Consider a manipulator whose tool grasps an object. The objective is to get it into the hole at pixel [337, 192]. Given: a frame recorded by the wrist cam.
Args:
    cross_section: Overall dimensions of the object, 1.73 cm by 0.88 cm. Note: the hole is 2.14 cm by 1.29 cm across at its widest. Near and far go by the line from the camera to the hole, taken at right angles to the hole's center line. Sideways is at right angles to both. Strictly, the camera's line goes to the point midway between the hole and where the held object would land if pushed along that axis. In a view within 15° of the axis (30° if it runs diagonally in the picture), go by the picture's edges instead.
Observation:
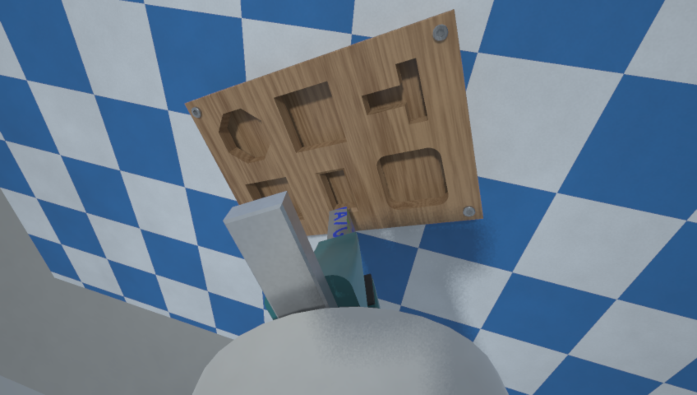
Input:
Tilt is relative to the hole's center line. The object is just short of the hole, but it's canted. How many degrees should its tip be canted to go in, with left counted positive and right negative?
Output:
-12°
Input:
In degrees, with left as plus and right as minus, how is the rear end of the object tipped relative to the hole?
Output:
-12°
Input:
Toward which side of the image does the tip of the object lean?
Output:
Left
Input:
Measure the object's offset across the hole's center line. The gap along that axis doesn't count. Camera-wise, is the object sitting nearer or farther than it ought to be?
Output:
farther
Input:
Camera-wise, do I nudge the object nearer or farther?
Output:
nearer
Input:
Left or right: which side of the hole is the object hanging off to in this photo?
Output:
right
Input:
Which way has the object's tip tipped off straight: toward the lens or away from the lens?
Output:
Away from the lens, by 13°.
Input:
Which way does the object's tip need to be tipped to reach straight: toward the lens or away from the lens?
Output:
Toward the lens, by 13°.
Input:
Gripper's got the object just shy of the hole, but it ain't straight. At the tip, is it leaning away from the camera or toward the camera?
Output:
Away
